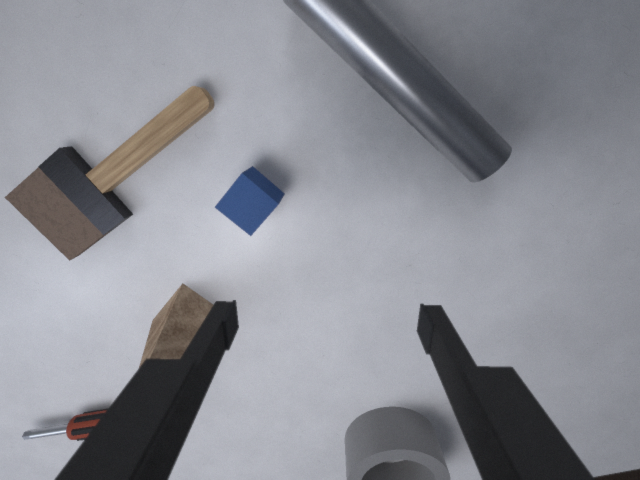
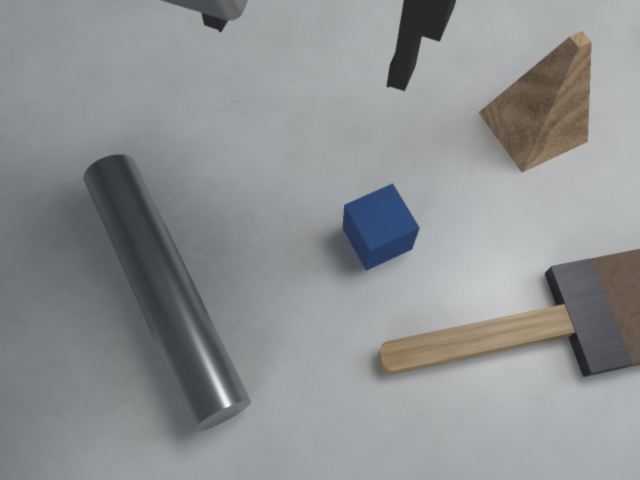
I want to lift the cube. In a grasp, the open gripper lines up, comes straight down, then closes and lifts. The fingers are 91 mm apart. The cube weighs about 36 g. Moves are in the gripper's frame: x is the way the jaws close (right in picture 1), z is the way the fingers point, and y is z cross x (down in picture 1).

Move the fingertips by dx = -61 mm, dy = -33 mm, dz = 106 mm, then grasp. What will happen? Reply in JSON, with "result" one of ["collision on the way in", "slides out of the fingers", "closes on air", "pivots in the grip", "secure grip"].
{"result": "secure grip"}

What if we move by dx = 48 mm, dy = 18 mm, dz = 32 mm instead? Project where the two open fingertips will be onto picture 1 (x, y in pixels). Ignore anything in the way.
[332, 310] and [480, 312]

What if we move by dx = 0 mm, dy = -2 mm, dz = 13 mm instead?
[243, 296] and [412, 299]

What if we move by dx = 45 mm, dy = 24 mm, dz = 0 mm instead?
[326, 353] and [500, 357]

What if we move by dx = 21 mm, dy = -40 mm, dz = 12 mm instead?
[277, 231] and [463, 233]

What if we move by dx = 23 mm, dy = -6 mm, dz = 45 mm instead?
[291, 266] and [437, 268]

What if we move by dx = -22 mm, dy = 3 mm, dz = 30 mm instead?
[215, 288] and [367, 290]
